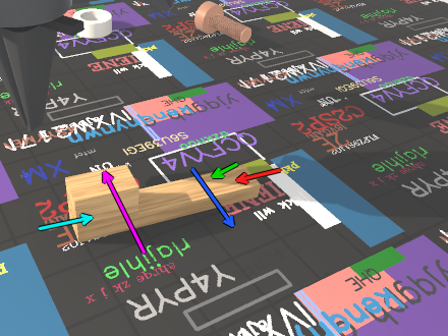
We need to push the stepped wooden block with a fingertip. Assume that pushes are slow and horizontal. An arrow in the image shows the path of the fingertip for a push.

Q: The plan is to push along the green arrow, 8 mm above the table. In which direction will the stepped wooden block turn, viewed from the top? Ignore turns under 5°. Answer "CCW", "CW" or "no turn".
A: no turn
